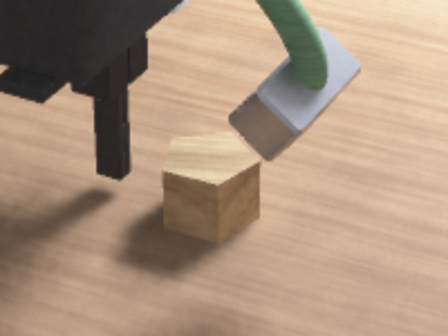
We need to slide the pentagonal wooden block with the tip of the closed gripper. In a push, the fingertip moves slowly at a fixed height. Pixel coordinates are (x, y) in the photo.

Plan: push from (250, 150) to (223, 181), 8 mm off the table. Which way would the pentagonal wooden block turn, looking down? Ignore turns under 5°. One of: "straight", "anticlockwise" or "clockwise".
straight
